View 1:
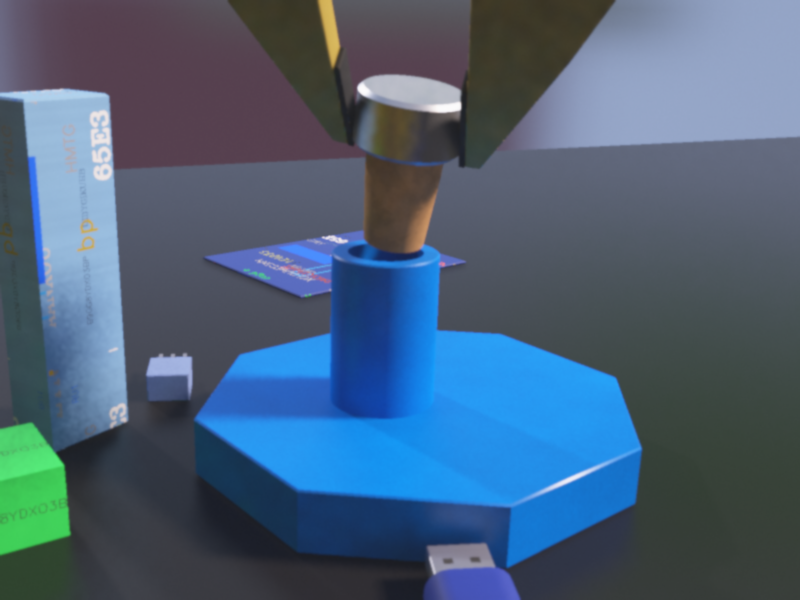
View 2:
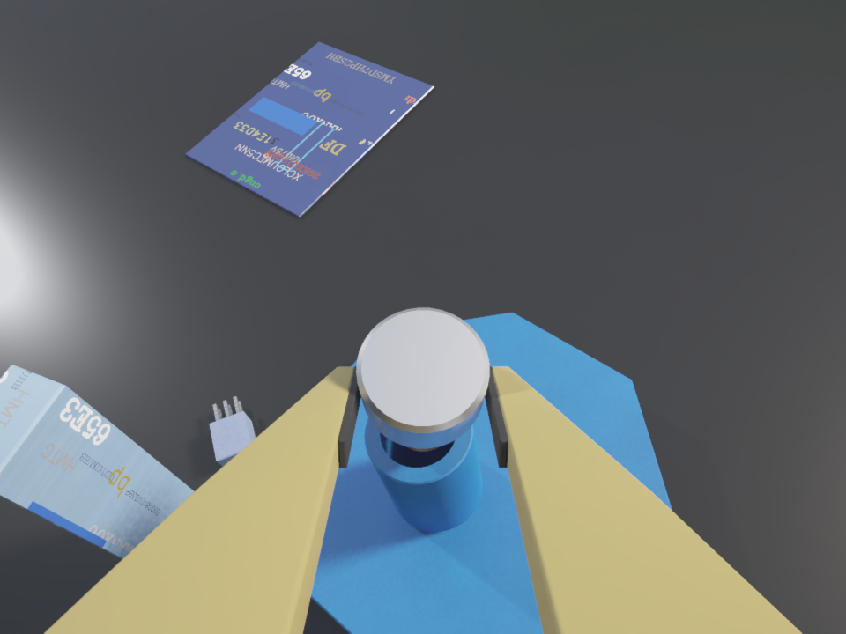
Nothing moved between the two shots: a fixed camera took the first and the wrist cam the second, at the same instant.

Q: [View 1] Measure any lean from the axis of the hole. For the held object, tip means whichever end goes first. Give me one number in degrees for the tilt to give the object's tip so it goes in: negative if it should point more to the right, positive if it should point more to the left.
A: -6°
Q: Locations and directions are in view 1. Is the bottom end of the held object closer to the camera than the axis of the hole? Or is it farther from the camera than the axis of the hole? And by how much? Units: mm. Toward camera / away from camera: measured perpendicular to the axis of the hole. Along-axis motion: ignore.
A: farther, 0.9 mm
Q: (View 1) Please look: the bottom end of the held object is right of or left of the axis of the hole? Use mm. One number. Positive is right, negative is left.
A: 1.7
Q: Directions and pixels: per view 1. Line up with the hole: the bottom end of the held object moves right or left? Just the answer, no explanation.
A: left
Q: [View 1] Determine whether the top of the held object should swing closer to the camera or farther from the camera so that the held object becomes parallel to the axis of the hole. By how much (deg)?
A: farther, 10°
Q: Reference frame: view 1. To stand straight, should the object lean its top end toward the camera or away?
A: away
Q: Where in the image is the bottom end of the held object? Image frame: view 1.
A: (393, 239)
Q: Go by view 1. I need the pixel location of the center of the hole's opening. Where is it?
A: (385, 251)
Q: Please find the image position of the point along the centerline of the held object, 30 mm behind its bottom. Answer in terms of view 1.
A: (410, 118)
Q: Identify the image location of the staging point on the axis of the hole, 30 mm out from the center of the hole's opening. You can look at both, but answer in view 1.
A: (389, 124)
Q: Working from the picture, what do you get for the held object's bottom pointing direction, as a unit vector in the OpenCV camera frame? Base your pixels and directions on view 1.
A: [-0.13, 0.88, 0.46]
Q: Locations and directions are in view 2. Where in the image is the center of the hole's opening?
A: (418, 430)
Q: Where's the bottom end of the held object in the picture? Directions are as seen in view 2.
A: (423, 420)
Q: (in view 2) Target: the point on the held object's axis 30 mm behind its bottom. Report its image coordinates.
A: (423, 377)
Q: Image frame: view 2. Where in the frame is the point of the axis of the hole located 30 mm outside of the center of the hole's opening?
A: (397, 368)
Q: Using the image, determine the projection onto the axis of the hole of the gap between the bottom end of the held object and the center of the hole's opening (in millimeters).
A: 2.8 mm
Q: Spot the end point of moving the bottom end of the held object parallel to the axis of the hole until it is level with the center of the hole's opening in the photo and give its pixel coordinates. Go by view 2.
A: (424, 425)
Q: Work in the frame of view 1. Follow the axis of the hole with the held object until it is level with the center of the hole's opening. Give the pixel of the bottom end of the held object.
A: (393, 251)
